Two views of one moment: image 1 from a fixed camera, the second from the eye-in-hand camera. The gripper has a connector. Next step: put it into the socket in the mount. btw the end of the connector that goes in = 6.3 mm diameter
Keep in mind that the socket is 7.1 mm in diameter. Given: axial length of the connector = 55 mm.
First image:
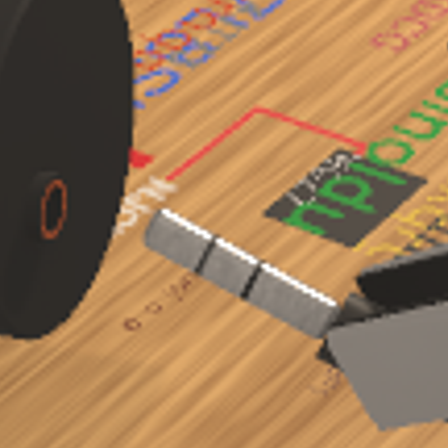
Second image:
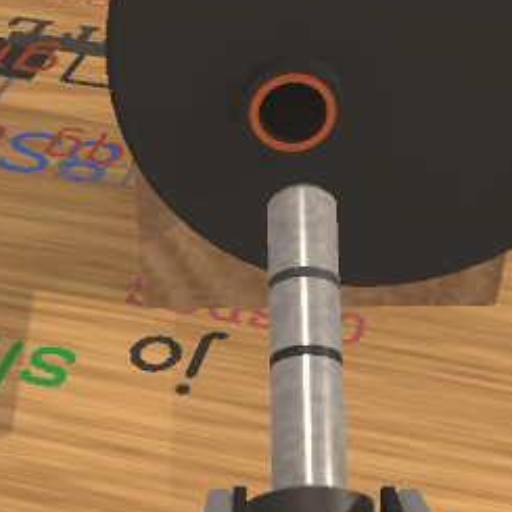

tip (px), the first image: [149, 223]
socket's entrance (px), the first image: [53, 209]
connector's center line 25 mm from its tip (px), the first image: [302, 307]
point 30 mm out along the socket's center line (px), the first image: [246, 239]
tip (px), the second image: [301, 197]
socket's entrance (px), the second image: [292, 113]
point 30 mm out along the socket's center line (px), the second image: [311, 298]
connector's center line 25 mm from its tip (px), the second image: [308, 450]
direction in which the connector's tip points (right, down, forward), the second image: [0.00, -0.94, 0.35]
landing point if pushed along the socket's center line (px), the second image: [292, 112]
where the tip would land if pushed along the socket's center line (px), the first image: [53, 208]
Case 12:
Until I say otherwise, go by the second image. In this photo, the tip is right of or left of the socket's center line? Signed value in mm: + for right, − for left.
0.0
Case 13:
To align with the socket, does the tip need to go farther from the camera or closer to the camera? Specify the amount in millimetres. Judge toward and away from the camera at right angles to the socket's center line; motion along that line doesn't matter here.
farther, 0.1 mm
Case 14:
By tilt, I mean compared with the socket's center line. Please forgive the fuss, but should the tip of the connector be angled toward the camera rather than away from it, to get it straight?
No
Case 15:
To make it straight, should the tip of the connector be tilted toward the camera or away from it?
The tip should be tilted 24.0° away from the camera.
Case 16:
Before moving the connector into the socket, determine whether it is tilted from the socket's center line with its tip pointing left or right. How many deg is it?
right, 3.8°
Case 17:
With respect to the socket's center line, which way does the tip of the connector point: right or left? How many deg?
right, 3.8°
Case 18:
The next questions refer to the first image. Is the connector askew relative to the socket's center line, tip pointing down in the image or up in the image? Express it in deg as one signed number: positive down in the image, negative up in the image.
-19.4
